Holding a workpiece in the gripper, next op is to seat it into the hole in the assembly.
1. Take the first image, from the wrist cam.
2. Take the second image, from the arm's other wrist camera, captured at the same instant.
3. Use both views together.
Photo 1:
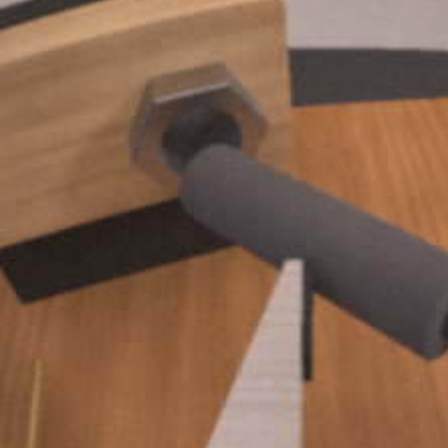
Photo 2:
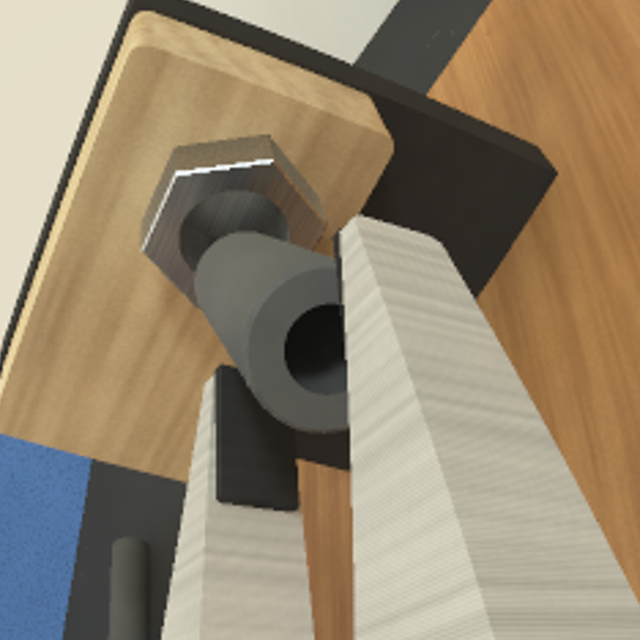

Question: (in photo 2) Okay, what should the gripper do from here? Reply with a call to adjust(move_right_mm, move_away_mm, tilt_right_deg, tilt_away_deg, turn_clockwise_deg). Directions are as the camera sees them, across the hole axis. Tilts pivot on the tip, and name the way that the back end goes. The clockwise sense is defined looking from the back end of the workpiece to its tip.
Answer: adjust(-0.9, -0.8, -7, 29, 0)
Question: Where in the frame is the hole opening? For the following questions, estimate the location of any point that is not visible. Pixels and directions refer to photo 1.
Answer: [201, 144]
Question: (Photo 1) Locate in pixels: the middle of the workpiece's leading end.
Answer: [212, 182]
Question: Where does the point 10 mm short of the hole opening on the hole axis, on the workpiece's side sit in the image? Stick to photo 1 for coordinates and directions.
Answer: [210, 170]
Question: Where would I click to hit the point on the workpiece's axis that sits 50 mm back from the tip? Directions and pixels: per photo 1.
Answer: [399, 284]
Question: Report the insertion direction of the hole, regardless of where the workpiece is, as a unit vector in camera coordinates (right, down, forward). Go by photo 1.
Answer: [-0.33, -0.71, 0.63]
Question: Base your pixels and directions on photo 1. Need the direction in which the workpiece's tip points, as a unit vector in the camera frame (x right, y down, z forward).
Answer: [-0.73, -0.40, 0.56]
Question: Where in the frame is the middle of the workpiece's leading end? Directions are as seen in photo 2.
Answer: [245, 283]
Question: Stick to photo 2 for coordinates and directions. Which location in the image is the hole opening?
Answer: [234, 239]
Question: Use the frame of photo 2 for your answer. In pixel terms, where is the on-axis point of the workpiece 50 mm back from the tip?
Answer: [306, 331]
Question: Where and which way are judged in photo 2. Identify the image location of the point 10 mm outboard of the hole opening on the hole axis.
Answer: [238, 271]
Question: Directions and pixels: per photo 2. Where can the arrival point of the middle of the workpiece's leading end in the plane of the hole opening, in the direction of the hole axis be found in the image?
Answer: [240, 242]
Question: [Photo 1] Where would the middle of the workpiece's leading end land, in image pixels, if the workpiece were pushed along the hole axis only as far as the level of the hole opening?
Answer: [201, 148]
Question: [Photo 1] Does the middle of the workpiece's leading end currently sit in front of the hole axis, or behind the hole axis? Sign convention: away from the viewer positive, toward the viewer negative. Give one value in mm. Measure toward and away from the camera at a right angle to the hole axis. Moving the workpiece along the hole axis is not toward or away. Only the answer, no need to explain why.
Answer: 1.1
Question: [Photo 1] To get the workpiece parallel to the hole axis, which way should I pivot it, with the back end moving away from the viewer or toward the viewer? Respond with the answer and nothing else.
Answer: Away
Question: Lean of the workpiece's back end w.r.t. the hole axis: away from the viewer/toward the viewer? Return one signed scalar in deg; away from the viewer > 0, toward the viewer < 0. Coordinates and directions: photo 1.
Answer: -6
